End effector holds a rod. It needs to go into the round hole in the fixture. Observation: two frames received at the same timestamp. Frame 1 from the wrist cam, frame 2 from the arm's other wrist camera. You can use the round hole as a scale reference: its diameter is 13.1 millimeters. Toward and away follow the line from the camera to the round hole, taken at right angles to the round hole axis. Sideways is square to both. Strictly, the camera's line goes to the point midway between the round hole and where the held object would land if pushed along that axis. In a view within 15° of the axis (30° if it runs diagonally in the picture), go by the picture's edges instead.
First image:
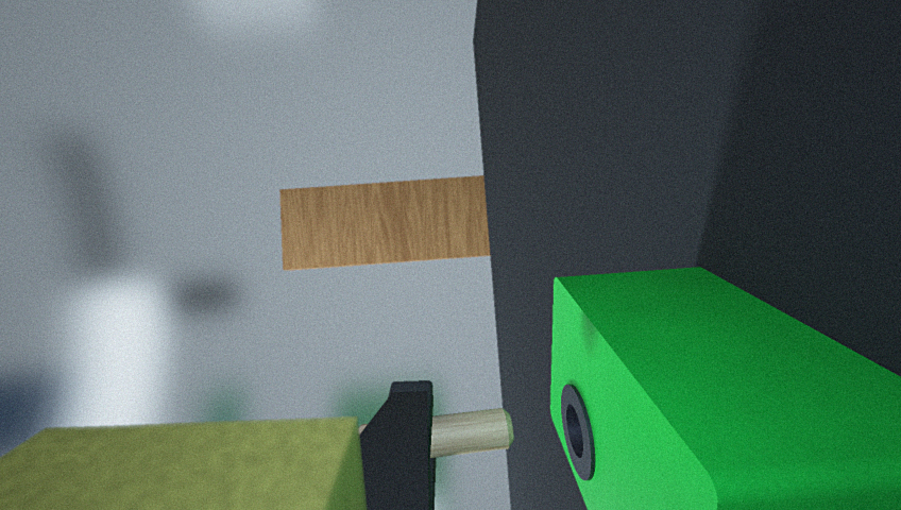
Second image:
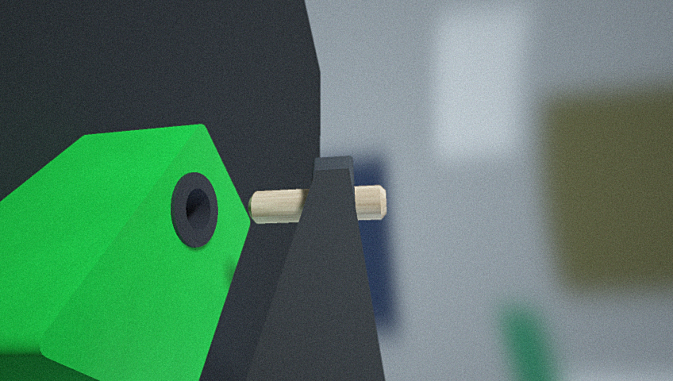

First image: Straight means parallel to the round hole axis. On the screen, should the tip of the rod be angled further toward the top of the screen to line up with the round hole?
No
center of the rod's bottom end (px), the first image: x=510, y=427
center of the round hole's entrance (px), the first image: x=574, y=430
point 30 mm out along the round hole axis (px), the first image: x=461, y=439
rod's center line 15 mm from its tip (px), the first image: x=454, y=433
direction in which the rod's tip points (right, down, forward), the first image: [0.99, -0.10, 0.05]
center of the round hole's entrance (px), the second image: x=199, y=209
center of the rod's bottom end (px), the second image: x=253, y=207
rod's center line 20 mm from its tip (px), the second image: x=316, y=204
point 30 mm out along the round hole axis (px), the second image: x=293, y=203
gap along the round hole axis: 16.7 mm
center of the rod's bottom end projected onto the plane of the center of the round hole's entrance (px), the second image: x=202, y=210
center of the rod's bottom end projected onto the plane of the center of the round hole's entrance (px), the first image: x=573, y=422
